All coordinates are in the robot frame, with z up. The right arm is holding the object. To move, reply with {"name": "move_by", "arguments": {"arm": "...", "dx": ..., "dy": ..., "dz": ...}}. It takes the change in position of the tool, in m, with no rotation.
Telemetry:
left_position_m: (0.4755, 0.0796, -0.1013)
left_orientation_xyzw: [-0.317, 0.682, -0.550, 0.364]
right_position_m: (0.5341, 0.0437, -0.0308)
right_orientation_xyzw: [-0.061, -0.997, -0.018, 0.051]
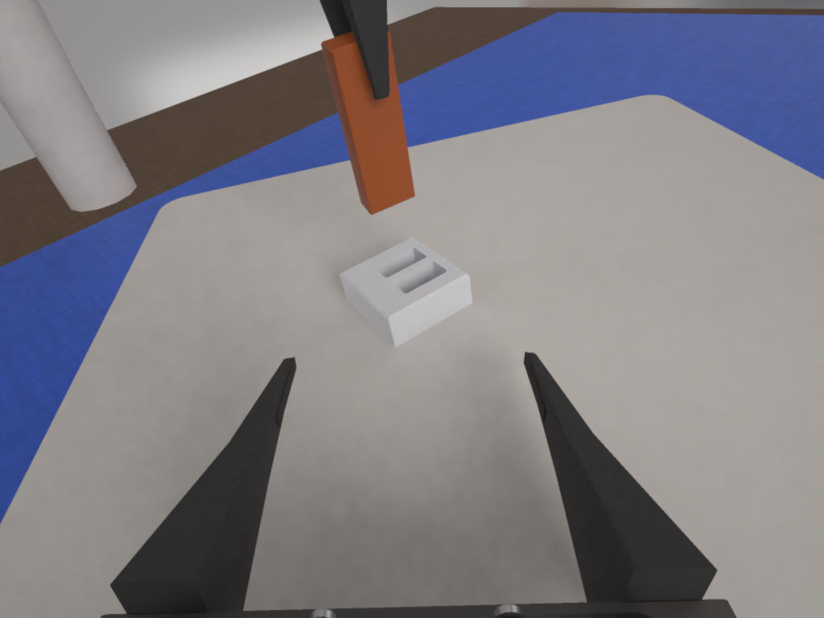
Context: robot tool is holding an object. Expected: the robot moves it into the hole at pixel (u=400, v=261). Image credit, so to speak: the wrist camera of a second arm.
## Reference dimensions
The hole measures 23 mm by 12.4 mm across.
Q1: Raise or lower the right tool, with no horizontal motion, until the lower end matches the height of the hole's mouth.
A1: {"name": "move_by", "arguments": {"arm": "right", "dx": 0.0000, "dy": 0.0000, "dz": -0.0290}}
